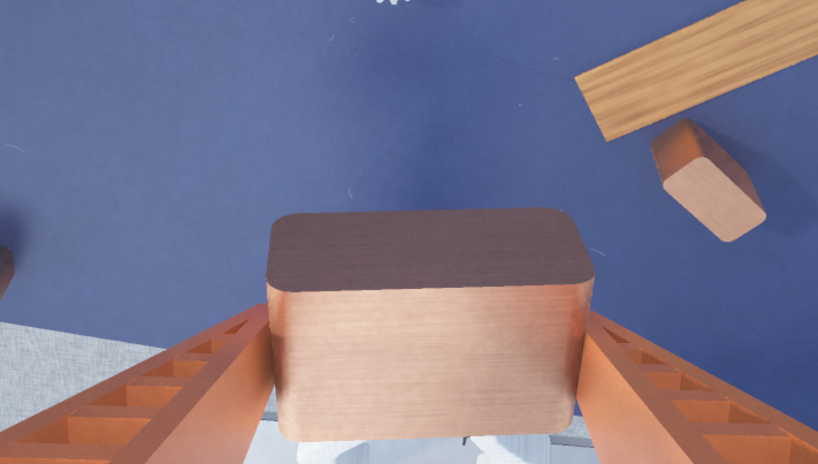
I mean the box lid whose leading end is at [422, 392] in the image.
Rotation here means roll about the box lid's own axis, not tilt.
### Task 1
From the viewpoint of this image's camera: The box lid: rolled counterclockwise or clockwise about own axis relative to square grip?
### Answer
Counterclockwise
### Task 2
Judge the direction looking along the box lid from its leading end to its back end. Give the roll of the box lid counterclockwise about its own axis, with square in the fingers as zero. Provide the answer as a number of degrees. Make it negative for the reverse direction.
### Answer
-6
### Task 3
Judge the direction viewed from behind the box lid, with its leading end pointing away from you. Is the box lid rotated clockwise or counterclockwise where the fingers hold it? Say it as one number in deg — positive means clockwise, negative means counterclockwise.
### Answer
-6
